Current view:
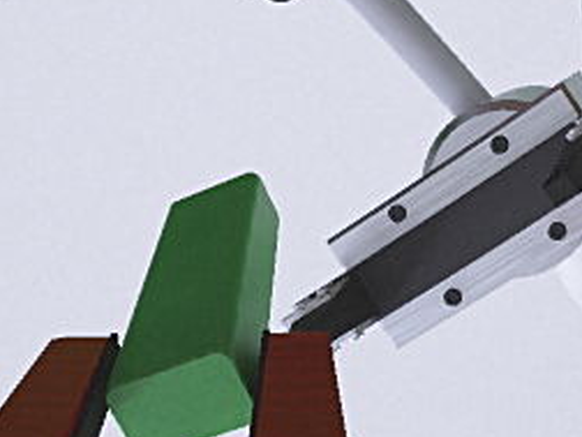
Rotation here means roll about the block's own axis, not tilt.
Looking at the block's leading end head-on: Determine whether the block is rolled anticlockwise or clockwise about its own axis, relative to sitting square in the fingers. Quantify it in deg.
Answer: clockwise, 20°
